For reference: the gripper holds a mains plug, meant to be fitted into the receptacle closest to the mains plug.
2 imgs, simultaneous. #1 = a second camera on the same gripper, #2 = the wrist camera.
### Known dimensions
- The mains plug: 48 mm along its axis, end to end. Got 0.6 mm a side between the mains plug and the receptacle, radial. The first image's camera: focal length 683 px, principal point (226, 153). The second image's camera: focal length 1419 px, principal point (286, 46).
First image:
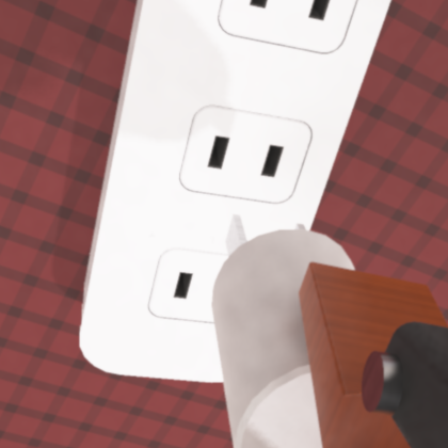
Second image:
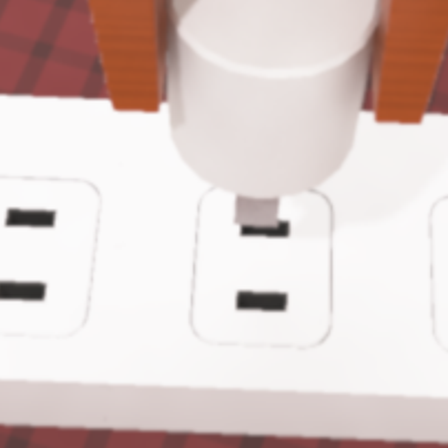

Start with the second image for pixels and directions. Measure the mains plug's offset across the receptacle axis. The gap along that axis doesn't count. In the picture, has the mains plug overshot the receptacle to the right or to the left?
It has overshot to the left.
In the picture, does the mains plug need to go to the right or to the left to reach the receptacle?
It needs to go to the right.
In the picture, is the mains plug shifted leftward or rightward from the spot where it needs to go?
It's shifted leftward.
